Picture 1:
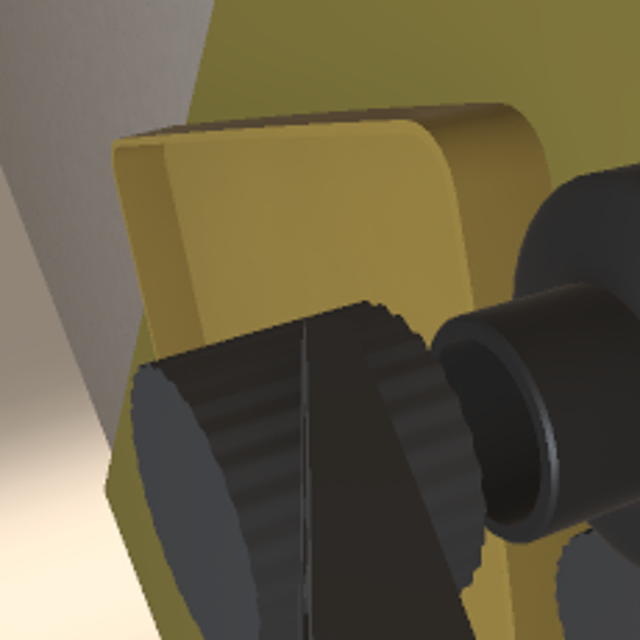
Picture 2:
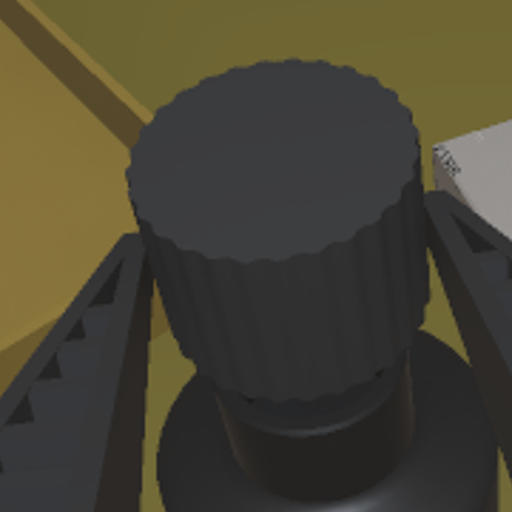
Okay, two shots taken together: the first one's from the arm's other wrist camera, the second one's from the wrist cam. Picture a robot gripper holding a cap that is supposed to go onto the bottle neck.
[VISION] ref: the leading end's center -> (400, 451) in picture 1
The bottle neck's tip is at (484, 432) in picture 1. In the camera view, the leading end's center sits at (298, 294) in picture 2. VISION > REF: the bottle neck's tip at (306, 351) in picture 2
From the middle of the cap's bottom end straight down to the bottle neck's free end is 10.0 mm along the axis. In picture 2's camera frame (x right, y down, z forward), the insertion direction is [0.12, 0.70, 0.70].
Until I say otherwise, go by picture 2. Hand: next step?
Move the cap 0.8 mm closer to the camera. Then guide it straight on.
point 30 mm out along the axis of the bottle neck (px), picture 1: (225, 518)
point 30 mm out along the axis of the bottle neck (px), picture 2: (271, 179)
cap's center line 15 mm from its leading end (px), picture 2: (281, 207)
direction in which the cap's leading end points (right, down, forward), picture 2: [0.11, 0.70, 0.71]
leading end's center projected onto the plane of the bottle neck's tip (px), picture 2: (308, 345)
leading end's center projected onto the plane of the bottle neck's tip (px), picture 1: (480, 425)
